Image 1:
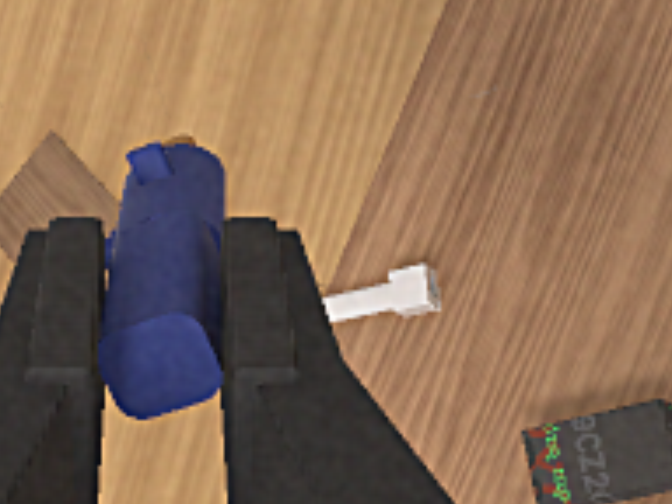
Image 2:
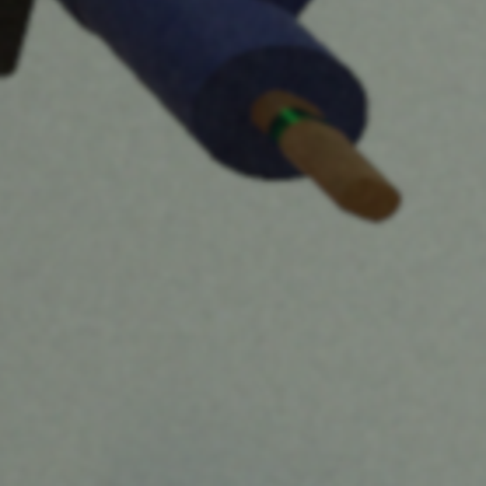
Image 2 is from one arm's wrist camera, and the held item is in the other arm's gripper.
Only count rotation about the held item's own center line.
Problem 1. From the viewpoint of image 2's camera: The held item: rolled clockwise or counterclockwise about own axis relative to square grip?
clockwise
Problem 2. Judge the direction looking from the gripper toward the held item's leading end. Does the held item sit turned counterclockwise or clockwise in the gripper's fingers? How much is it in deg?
22 degrees counterclockwise
